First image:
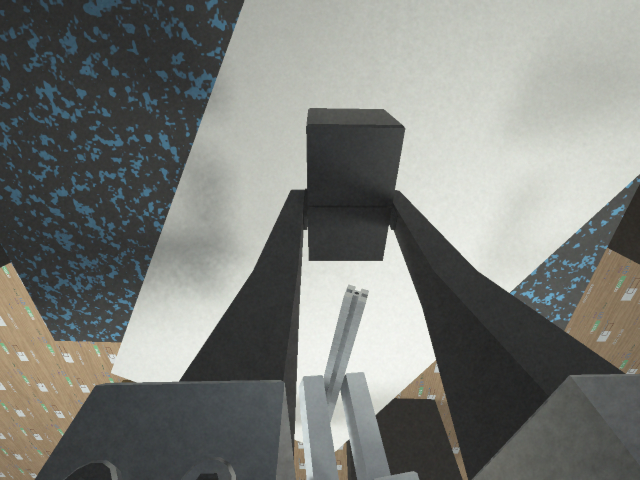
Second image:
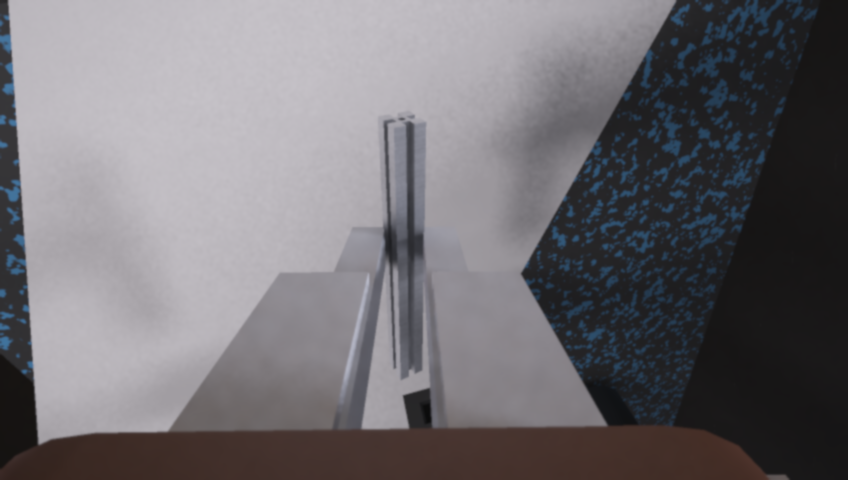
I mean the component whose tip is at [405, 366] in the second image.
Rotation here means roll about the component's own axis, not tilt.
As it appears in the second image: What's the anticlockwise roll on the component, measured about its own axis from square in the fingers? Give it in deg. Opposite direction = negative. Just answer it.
29
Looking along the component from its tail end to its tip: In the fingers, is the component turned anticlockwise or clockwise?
anticlockwise
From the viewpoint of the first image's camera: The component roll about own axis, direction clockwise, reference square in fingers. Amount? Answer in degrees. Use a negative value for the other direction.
29
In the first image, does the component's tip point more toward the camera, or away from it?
toward
